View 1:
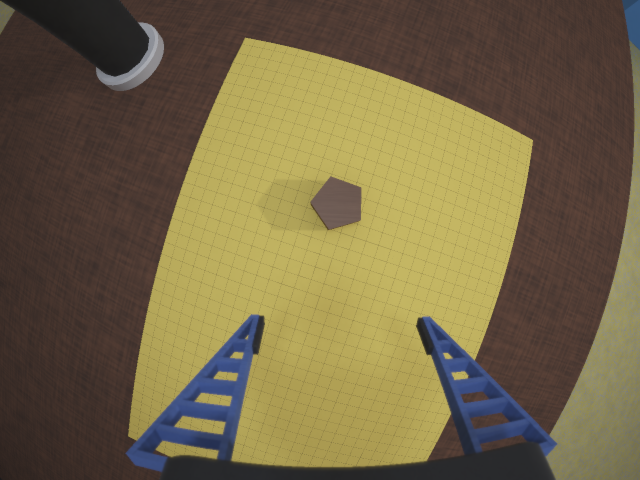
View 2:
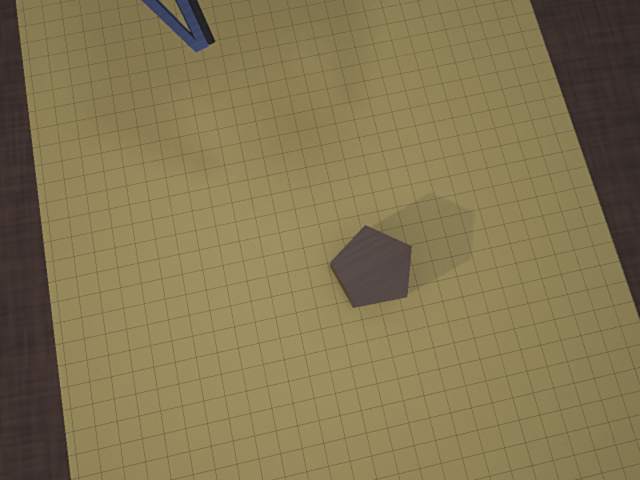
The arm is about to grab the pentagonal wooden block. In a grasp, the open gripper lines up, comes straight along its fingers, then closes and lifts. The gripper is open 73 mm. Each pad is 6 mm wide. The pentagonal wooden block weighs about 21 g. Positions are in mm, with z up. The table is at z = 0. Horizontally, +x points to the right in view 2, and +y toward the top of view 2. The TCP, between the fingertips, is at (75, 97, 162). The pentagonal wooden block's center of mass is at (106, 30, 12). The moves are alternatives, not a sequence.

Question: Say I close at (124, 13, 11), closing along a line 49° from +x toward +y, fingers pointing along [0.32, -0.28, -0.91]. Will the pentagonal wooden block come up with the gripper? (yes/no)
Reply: no

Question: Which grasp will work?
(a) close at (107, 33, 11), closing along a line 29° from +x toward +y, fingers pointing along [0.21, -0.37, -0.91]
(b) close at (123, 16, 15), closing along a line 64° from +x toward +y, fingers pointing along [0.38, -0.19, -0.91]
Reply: (a)

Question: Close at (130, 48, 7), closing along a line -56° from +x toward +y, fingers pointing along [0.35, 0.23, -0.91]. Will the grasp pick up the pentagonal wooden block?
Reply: No

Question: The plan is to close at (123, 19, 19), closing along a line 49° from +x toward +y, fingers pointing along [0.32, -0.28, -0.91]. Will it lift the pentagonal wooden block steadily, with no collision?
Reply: No.

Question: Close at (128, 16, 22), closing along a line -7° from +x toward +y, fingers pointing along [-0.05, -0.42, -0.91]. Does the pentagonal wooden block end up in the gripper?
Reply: No.

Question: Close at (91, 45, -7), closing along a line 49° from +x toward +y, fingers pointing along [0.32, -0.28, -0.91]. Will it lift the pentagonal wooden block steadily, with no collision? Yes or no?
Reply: No
